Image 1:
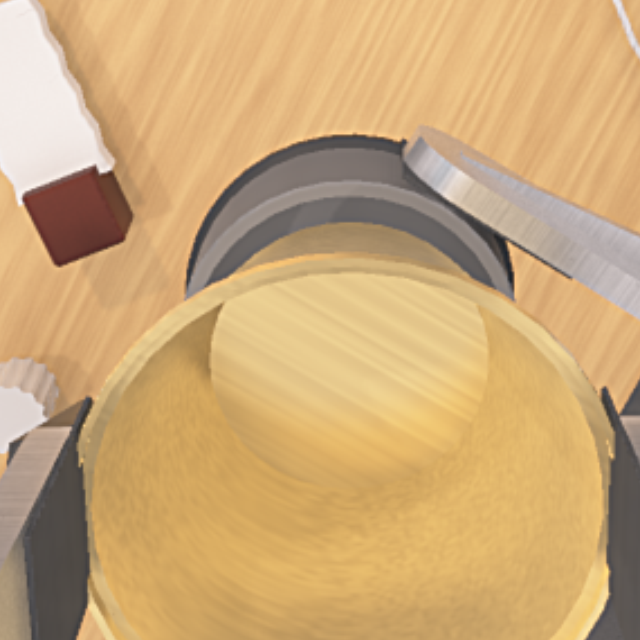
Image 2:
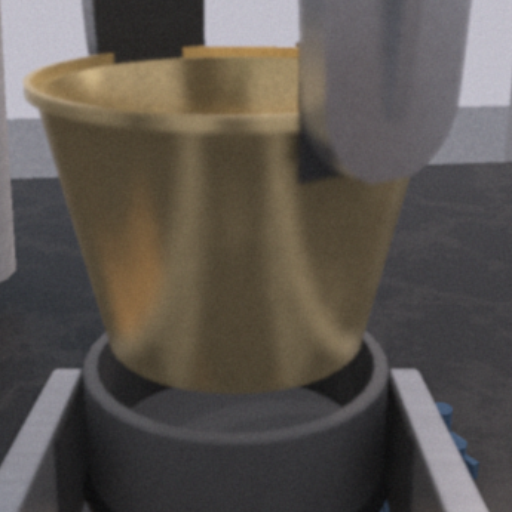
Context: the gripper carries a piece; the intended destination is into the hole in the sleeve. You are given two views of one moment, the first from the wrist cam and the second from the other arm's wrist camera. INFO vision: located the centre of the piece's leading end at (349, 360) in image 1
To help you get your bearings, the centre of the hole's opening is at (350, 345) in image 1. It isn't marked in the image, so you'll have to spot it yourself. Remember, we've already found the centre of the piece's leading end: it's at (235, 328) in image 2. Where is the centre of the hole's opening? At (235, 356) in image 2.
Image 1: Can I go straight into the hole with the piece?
Yes. It's lined up and straight, so slide it straight in.
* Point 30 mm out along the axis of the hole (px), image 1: (349, 437)
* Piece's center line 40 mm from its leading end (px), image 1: (348, 497)
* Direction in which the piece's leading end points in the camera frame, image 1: [-0.03, -0.24, 0.97]
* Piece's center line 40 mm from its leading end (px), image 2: (235, 107)
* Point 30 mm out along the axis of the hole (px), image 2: (235, 196)
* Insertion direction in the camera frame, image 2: [0.00, 0.96, 0.29]
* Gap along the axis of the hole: 0.5 cm
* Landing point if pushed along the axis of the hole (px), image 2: (235, 356)
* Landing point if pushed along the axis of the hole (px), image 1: (350, 345)
